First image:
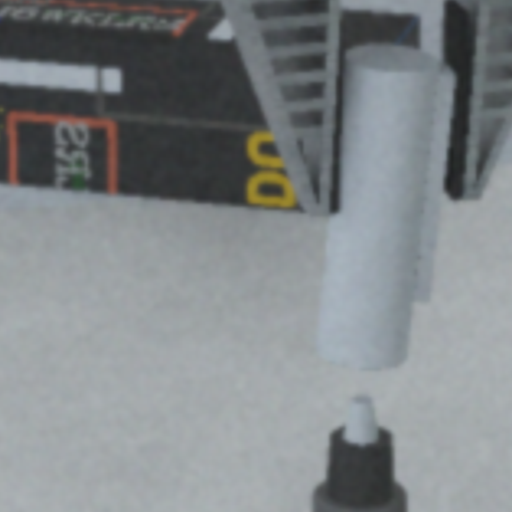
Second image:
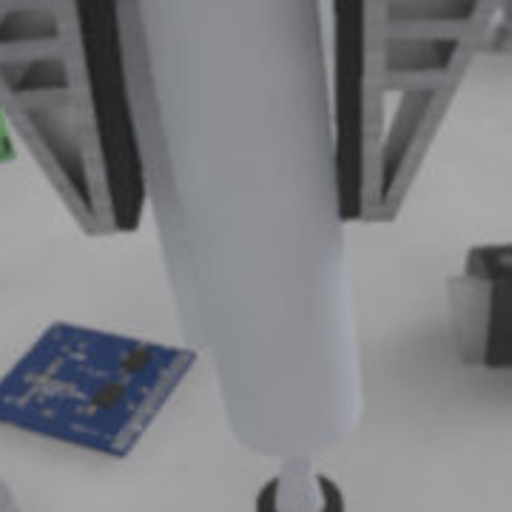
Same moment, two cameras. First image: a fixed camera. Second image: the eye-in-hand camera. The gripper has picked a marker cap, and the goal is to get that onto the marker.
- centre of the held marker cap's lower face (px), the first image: (361, 353)
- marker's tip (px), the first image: (362, 399)
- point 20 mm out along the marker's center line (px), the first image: (364, 275)
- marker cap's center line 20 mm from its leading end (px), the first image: (374, 227)
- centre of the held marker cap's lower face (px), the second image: (295, 411)
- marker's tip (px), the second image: (296, 464)
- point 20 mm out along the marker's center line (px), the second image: (287, 312)
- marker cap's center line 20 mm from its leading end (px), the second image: (267, 244)
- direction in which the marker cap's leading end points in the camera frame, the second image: [0.08, 0.78, 0.62]
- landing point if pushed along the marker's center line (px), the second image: (298, 463)
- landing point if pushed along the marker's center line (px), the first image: (360, 400)
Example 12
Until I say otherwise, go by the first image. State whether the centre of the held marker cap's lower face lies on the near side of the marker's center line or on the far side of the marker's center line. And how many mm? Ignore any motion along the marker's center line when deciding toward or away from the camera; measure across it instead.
0 mm
